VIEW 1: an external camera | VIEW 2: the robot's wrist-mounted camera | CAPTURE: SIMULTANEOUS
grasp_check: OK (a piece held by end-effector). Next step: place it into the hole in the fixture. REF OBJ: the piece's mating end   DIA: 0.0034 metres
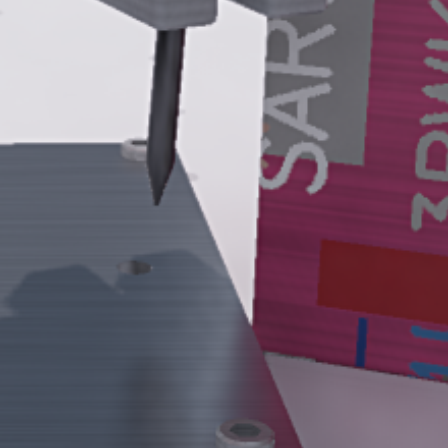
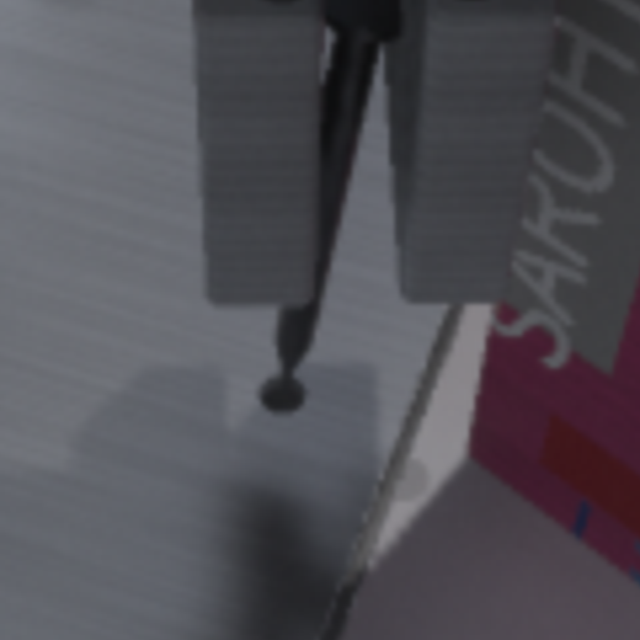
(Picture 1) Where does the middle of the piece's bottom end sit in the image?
[156, 205]

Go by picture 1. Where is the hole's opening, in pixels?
[134, 267]

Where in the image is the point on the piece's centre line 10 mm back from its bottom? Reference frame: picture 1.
[163, 120]

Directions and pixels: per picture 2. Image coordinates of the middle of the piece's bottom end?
[285, 378]

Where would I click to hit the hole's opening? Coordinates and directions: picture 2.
[282, 394]

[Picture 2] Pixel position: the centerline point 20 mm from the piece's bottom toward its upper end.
[322, 204]

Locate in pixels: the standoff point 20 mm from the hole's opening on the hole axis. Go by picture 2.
[284, 259]

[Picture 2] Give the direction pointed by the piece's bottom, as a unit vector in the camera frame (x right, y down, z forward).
[-0.13, 0.61, 0.78]

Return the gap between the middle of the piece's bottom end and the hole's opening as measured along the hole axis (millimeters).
9.6

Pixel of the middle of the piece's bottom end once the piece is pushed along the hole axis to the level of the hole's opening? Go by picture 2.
[284, 438]

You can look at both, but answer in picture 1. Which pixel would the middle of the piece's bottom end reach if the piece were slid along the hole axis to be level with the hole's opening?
[153, 281]

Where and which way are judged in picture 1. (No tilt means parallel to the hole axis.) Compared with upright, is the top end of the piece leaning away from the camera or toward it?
away

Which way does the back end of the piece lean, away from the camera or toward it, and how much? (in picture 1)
Away from the camera, 11 degrees.

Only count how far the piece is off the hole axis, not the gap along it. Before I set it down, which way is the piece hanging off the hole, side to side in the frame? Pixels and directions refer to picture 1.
Right

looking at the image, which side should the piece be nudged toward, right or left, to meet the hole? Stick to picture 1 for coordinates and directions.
left

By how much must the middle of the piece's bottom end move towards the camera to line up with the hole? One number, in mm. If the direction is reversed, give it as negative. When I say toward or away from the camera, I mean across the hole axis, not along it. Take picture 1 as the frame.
-4.1

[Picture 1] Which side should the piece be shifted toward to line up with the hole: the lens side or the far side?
the far side
